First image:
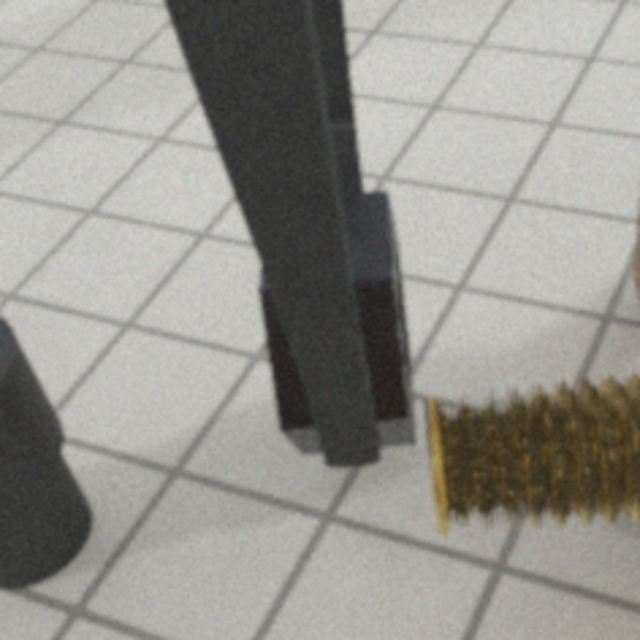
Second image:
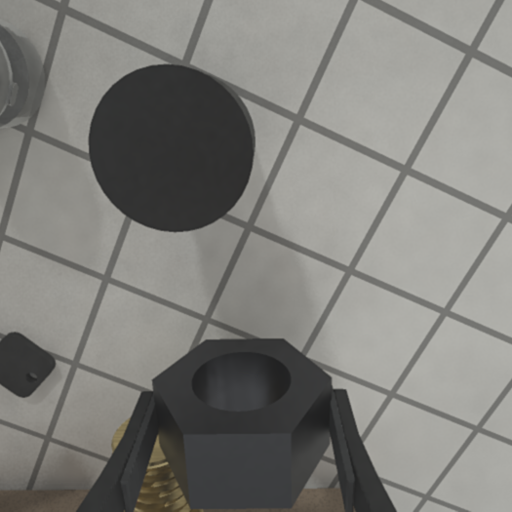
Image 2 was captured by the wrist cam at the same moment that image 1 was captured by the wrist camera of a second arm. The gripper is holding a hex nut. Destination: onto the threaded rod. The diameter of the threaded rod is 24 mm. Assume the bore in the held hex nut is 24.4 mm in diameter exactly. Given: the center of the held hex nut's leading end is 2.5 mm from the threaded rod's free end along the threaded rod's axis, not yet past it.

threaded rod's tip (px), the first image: (430, 466)
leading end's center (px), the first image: (403, 322)
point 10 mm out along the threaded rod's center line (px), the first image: (368, 472)
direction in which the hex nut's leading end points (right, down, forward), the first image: [0.99, -0.10, -0.04]
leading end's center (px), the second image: (244, 445)
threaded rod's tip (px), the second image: (153, 433)
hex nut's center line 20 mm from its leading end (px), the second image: (241, 379)
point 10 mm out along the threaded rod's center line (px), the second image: (150, 403)
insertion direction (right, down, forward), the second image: [0.03, 0.95, 0.32]
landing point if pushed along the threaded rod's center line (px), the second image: (244, 453)
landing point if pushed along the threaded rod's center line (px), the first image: (418, 320)

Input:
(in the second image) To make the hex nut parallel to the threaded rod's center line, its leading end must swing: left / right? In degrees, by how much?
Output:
0°

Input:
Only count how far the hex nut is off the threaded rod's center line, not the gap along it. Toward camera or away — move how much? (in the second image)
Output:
13 mm away from the camera.

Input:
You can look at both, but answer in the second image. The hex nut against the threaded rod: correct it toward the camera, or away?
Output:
away

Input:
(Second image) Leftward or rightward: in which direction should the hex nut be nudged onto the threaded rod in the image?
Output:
Leftward

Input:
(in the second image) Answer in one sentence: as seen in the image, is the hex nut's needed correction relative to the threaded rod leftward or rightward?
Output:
Its needed correction is leftward.
